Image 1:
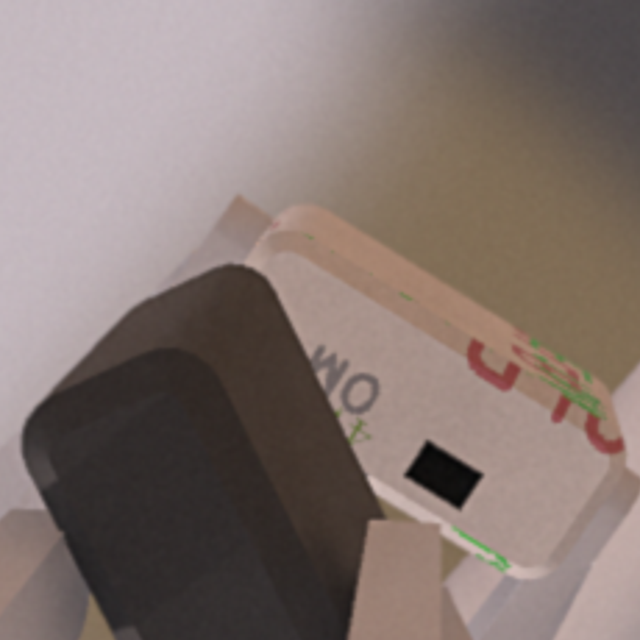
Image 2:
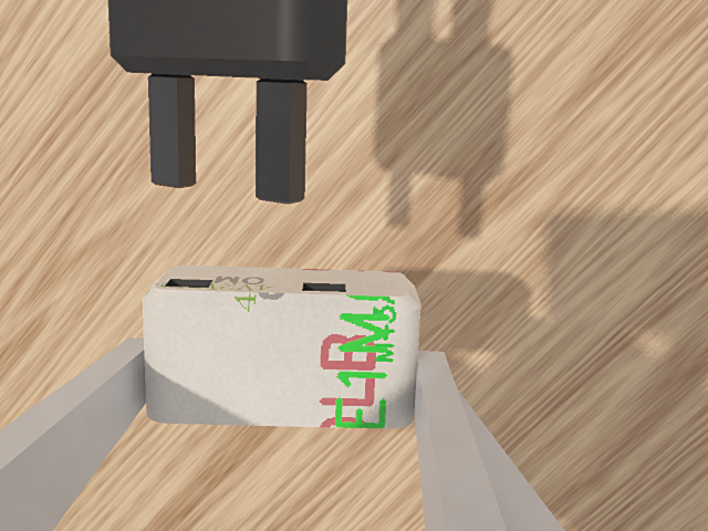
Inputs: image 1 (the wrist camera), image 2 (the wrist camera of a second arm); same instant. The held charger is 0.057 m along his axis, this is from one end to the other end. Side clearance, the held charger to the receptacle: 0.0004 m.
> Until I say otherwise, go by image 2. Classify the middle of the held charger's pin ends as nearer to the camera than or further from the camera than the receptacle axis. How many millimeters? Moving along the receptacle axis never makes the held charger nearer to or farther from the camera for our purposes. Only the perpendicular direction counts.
Further, 1.0 mm

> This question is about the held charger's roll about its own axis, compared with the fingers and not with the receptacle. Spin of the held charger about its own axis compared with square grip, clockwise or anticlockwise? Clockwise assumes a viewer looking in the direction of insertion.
Anticlockwise

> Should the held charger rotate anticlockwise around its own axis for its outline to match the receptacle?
Yes
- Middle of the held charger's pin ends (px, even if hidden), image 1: (298, 425)
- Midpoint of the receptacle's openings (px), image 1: (353, 419)
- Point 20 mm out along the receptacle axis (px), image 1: (339, 471)
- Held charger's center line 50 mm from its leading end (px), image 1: (232, 602)
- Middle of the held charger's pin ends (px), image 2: (224, 193)
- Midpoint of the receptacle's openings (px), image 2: (256, 285)
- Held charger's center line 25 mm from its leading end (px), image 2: (223, 28)
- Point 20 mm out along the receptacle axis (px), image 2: (257, 162)
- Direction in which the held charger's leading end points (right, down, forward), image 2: [-0.04, 0.97, 0.25]
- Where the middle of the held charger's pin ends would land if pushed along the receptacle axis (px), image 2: (225, 283)
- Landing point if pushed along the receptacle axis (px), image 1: (312, 390)

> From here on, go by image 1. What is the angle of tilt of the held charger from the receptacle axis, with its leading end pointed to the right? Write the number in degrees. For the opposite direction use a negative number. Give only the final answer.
0.0

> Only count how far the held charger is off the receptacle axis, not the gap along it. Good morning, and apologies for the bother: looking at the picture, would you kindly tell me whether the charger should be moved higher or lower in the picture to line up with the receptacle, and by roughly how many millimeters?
Lower, by 3.0 mm
